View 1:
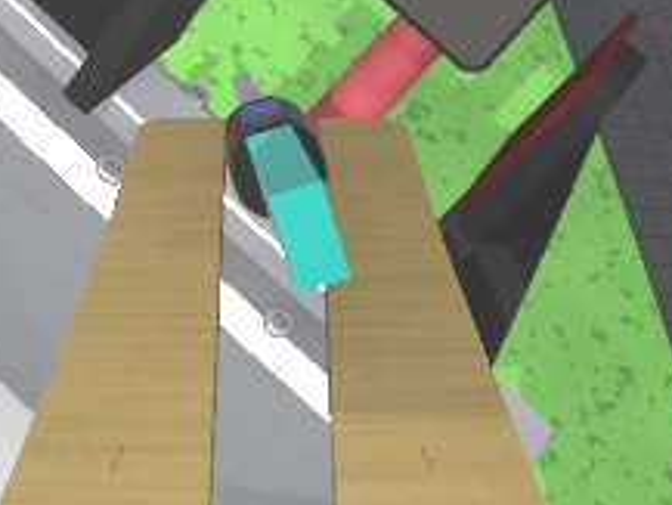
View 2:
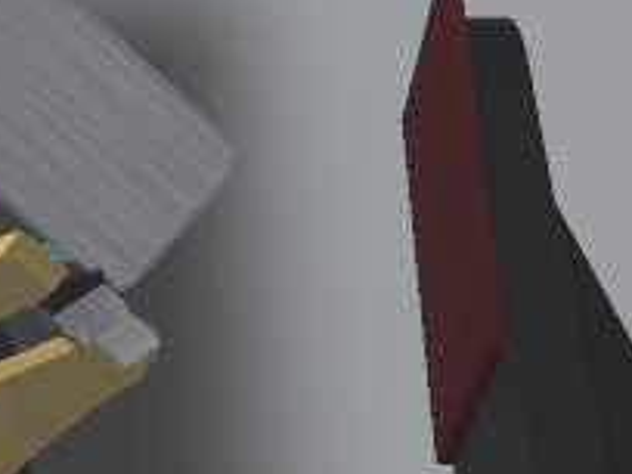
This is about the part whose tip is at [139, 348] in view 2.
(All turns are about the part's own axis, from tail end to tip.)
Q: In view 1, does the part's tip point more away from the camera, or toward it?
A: Away
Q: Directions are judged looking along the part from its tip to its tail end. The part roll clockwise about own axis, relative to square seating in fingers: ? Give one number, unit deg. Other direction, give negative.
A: 16.7
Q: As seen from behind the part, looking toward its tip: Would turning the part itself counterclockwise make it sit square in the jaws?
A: No
